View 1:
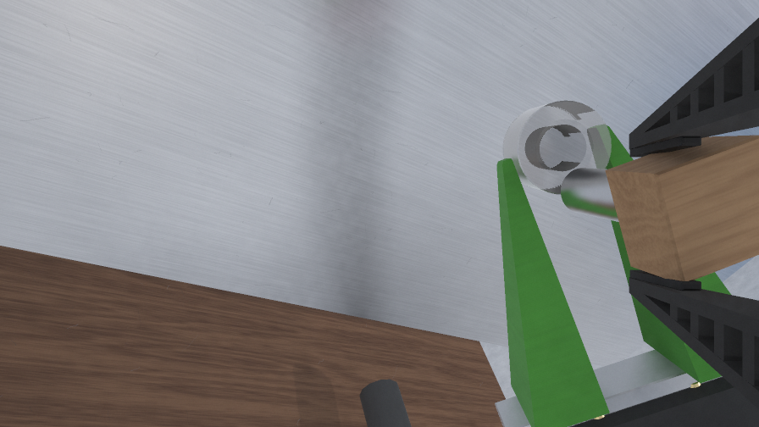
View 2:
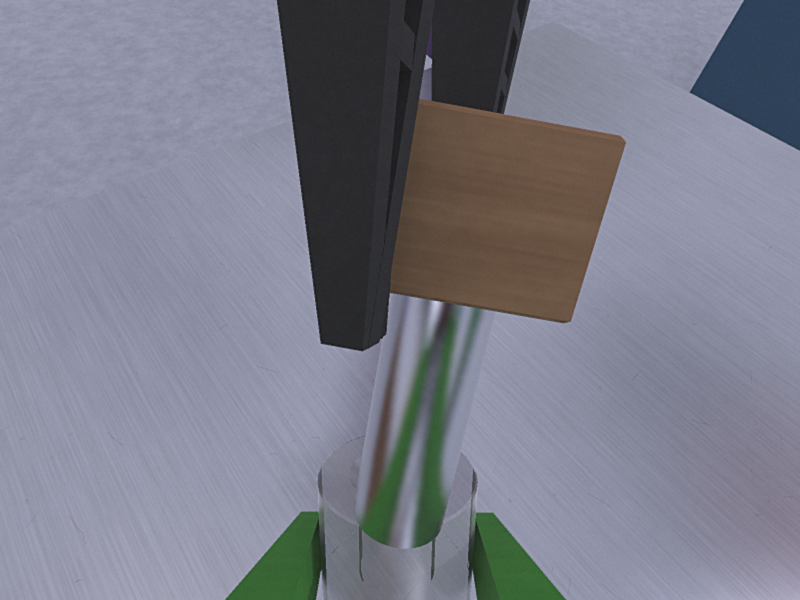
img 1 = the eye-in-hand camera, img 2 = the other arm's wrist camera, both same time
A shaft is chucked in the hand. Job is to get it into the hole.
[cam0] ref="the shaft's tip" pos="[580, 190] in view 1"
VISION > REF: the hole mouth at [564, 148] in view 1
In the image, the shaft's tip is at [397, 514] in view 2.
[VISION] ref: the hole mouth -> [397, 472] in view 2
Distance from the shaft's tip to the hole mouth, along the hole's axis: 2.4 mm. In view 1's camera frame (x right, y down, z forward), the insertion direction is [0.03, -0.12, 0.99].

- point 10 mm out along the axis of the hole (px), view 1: [574, 148]
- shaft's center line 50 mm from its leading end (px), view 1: [689, 205]
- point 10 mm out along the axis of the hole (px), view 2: [398, 425]
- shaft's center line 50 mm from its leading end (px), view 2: [463, 203]
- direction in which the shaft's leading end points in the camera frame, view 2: [-0.17, 0.93, 0.32]
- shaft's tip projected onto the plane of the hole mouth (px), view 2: [397, 527]
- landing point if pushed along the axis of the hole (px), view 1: [578, 189]

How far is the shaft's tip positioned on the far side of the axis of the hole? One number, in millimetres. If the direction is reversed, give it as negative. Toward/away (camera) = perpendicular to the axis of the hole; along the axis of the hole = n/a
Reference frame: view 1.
7

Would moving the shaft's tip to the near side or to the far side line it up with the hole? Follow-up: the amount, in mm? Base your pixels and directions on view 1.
near side, 7 mm

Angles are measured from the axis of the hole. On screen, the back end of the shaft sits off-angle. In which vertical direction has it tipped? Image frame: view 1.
Up

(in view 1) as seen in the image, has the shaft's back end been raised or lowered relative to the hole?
it's been raised.

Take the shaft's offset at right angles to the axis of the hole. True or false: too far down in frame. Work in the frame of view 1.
True

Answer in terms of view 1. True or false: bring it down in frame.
False

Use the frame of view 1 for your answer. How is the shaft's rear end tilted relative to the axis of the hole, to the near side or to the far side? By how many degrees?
far side, 10°

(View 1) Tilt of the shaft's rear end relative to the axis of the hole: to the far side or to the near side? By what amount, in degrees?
far side, 10°
